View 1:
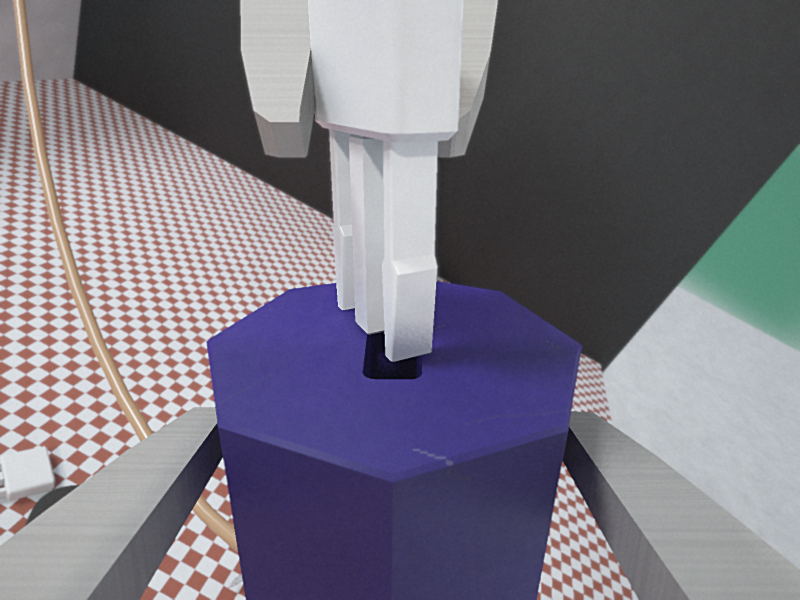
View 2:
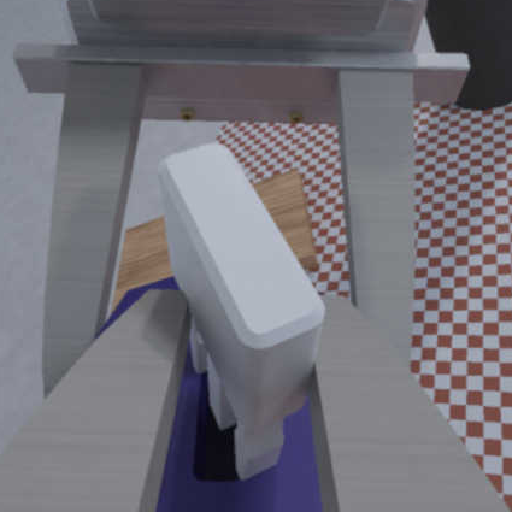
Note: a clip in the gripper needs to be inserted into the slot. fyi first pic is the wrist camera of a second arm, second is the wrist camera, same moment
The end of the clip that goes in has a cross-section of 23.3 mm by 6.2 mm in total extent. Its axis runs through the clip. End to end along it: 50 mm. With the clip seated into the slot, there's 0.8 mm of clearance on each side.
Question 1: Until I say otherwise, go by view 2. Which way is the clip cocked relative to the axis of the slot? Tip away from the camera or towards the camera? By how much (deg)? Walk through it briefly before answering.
If it were straight, the clip would be seen about 22° from end-on
It's seen about 21° from end-on
Its back end leans 22 - 21 = 1° towards the camera, so its tip points away from the camera
Final answer: away, 1 degree

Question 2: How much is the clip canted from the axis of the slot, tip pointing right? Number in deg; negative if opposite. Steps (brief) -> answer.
Tip at [232, 410]
30 mm back along its center line: [233, 319]
If it were straight, that would be at [230, 315]
The difference has a component of 2.8 px right
At about 7.63 px/mm, that's 2.8 / 7.63 = 0.4 mm
Its back end leans asin(0.4 / 30) = 1° that way, so its tip points left
Final answer: -1

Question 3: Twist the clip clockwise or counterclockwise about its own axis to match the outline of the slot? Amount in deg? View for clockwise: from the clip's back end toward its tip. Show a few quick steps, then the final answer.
Across its tip, its midline runs from [215, 418] to [249, 402]
Matched to the slot, that would run from [214, 409] to [251, 411]
So it's rolled about 26° counterclockwise
Final answer: clockwise, 26 degrees

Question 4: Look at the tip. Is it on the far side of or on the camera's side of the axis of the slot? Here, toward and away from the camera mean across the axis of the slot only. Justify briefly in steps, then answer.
View 2: tip at [232, 410], slot at [221, 401]
View 1: tip at [380, 326], slot at [393, 333]
Let g be the gap along the axis, d the offset away from view 2's camera, and s the offset to the right in view 2
s ≈ 1.8 mm
In view 2 it looks -1.5 mm out along the axis: 0.39 g + 0.92 d - 0.02 s = -1.5
In view 1 it looks 1.1 mm out along the axis: 0.89 g - 0.46 d - 0.04 s = 1.1
Solving: g = 0.4 mm, d = -1.8 mm
Final answer: camera's side

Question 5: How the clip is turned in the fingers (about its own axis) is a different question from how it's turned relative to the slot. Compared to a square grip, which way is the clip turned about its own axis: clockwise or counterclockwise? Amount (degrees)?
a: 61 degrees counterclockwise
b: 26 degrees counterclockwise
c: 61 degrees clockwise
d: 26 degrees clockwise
b

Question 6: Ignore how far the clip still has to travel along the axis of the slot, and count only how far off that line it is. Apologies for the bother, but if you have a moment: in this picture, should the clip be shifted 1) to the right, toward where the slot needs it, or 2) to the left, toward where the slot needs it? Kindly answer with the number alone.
2

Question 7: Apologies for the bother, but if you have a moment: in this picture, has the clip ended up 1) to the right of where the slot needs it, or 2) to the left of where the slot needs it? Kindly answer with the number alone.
1
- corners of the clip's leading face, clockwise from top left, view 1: [337, 305], [371, 298], [432, 352], [391, 362]
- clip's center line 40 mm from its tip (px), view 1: [375, 27]
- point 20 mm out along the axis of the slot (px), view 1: [394, 200]
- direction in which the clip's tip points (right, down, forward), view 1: [0.00, 0.92, 0.39]
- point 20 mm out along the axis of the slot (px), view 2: [218, 343]
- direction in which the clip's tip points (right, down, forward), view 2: [-0.03, 0.70, 0.71]
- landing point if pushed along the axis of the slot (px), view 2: [232, 411]
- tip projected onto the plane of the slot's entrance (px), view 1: [380, 328]

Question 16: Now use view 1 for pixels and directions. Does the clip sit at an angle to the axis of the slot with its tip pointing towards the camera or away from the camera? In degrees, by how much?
towards, 1 degree
